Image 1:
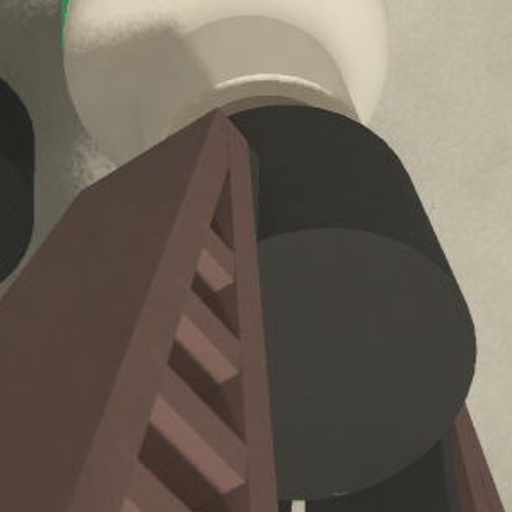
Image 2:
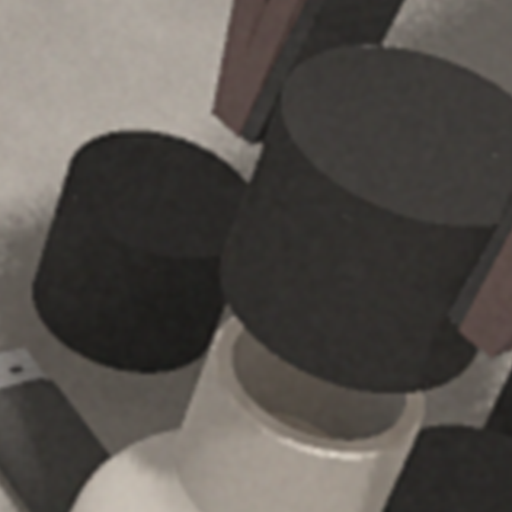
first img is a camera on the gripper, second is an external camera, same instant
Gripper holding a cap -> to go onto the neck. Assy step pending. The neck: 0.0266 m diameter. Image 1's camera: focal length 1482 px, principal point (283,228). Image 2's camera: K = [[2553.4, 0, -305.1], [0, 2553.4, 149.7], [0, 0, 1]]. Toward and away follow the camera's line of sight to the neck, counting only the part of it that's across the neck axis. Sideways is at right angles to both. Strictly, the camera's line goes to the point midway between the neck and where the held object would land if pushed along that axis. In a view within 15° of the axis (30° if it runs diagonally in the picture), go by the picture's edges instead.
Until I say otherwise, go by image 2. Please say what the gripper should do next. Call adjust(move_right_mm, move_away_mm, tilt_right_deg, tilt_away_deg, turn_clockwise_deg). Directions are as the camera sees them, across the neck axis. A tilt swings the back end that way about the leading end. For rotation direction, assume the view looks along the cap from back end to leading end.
adjust(0.1, 0.0, 0, 0, 0)
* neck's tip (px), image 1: (262,179)
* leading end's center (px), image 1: (277,233)
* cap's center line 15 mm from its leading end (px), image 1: (297,306)
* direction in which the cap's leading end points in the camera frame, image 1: [-0.14, -0.50, 0.86]
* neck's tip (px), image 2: (318,375)
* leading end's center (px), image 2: (349,300)
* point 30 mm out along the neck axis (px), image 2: (394,193)
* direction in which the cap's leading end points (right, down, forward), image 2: [-0.14, 0.76, 0.64]
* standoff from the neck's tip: 12.8 mm
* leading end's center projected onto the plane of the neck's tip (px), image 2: (318,375)
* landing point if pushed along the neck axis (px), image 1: (263,179)
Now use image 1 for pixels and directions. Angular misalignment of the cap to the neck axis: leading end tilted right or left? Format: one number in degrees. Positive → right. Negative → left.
0
